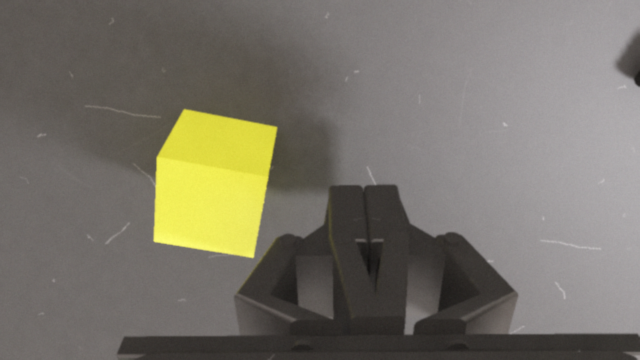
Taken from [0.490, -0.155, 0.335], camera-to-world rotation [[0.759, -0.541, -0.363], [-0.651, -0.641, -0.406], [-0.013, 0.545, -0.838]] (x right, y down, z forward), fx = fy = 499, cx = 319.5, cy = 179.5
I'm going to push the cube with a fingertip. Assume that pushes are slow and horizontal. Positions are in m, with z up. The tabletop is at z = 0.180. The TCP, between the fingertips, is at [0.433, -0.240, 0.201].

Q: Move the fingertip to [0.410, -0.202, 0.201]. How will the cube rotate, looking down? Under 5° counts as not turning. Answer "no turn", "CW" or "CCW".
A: CCW

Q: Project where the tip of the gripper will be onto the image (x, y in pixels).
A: [232, 182]
